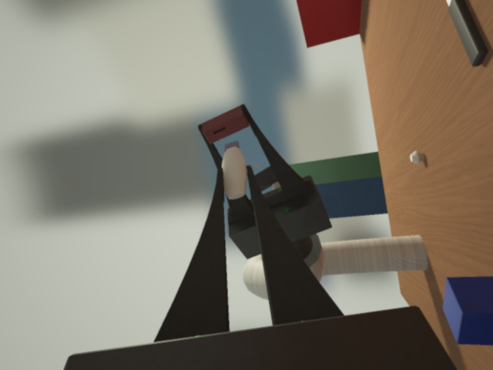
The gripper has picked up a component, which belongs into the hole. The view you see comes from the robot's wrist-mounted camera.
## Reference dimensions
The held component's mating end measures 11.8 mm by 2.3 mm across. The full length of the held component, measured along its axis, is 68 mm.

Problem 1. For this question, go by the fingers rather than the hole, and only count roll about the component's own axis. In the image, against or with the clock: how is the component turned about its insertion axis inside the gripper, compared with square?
against the clock
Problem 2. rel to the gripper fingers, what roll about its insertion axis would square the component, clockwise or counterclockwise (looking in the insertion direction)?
clockwise
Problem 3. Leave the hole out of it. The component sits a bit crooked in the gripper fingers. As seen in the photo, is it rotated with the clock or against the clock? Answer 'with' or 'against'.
against
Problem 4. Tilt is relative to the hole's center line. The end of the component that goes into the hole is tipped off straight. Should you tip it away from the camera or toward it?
toward
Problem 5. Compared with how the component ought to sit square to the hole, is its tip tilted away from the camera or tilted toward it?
Away from the camera
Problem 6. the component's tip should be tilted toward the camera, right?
yes
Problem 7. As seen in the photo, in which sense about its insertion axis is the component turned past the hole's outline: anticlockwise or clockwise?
clockwise
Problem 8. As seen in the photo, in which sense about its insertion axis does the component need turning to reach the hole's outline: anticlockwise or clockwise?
anticlockwise
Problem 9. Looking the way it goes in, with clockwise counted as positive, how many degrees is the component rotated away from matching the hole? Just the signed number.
+8
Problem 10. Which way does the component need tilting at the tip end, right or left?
Left
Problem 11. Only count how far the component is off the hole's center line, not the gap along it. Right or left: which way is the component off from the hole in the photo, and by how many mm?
Right, 8.5 mm
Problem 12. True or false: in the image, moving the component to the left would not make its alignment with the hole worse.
True
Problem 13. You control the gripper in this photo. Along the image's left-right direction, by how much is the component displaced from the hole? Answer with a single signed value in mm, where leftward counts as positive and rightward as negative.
-8.5 mm
